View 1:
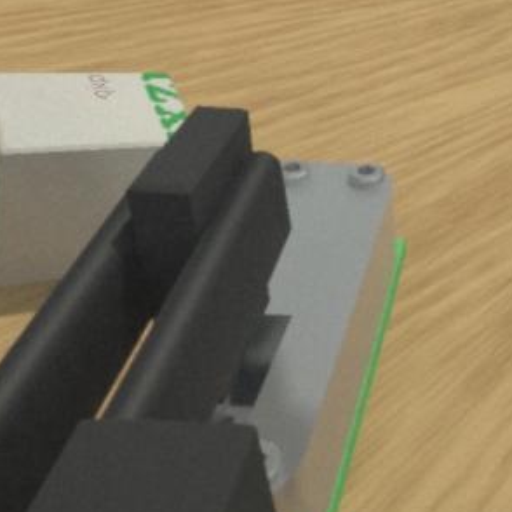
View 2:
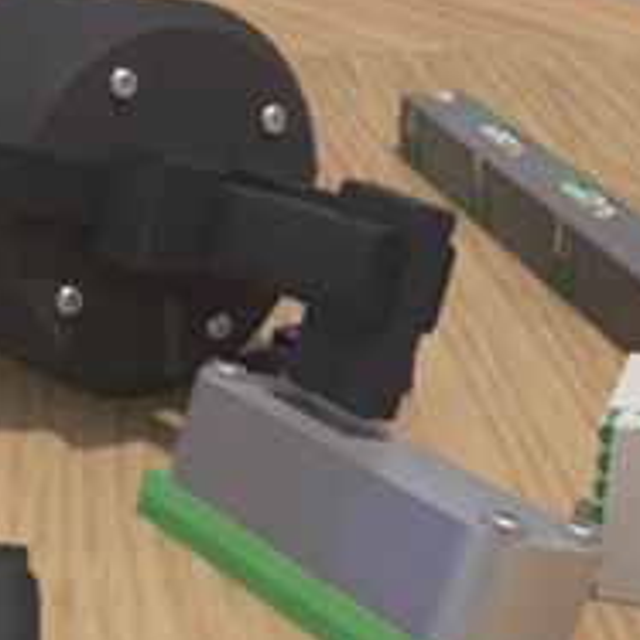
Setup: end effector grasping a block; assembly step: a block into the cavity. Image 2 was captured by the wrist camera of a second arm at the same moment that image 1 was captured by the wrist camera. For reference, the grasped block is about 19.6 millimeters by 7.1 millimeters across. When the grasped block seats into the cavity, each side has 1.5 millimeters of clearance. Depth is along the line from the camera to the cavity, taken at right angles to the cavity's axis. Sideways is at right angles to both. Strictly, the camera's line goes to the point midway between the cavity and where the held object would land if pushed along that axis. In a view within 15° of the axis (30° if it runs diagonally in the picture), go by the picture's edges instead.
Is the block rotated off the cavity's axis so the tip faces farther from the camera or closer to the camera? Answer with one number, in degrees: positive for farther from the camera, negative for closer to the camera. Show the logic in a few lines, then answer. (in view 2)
If it were straight, the block would be seen about 80° from end-on
It's seen about 79° from end-on
Its tail end leans 80 - 79 = 1° closer to the camera, so its tip points farther from the camera
Answer: +1
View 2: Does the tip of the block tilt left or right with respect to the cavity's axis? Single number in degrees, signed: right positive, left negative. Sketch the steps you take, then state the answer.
Tip at [338, 401]
30 mm back along its center line: [392, 219]
If it were straight, that would be at [397, 220]
The difference has a component of 5.3 px left
At about 6.56 px/mm, that's 5.3 / 6.56 = 0.8 mm
Its tail end leans asin(0.8 / 30) = 2° that way, so its tip points right
Answer: +2
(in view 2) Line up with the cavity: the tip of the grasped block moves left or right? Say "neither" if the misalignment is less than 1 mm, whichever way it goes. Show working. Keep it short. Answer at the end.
Tip at [338, 401], cavity at [324, 414]
Gap along the axis ≈ 2.7 mm
Pushed straight in, it lands at [333, 417]
Its miss has a component of 9.3 px right
Scale that way ≈ 6.39 px/mm
Offset = 9.3 / 6.39 = 1.5 mm
Answer: Left
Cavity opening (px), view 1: [233, 369]
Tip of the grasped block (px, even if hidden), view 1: [223, 350]
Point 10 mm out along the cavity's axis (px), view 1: [222, 315]
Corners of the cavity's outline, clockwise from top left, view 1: [227, 312], [292, 315], [240, 437], [162, 433]
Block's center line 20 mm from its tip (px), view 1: [206, 236]
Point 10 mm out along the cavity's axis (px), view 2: [343, 355]
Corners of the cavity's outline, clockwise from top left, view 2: [258, 388], [305, 395], [393, 442], [344, 436]
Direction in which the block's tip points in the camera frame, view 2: [-0.23, 0.94, 0.25]
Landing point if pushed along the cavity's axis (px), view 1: [226, 364]
